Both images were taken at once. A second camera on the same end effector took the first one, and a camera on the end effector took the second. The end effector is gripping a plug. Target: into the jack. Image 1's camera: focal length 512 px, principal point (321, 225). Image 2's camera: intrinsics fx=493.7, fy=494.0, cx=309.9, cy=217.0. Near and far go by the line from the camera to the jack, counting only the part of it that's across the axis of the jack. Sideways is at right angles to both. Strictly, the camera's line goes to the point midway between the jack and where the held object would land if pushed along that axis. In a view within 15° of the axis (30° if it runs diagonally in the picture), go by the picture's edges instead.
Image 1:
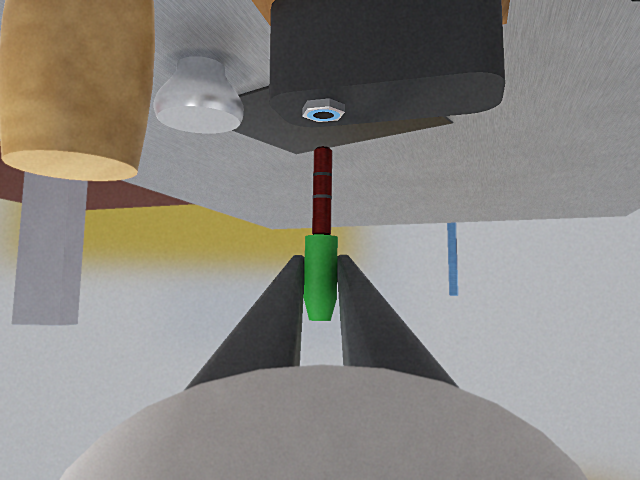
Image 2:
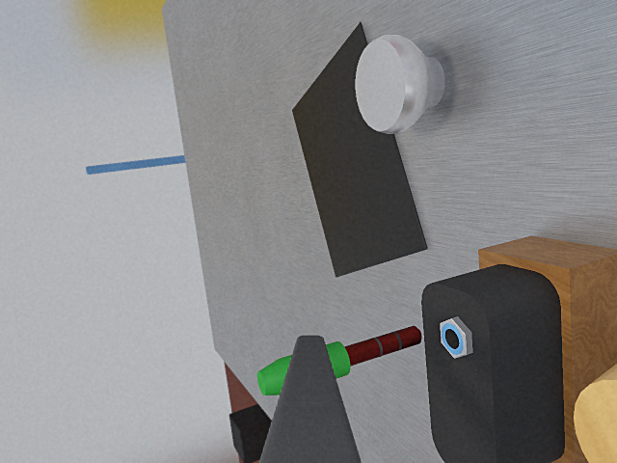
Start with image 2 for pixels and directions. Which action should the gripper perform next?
Shift the plug 5 mm down in the image and 5 mm closer to the camera. Then push it straight in.
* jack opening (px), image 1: (323, 115)
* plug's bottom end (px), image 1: (323, 148)
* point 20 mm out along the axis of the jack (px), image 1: (323, 175)
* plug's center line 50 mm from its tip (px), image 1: (320, 298)
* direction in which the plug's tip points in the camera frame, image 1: [0.02, -0.99, 0.14]
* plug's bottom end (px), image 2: (417, 334)
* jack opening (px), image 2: (452, 338)
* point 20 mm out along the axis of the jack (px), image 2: (403, 355)
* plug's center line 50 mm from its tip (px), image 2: (283, 376)
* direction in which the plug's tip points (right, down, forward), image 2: [0.90, -0.15, 0.42]
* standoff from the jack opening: 9 mm
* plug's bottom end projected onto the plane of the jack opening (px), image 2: (438, 327)
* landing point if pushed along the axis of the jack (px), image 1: (323, 122)
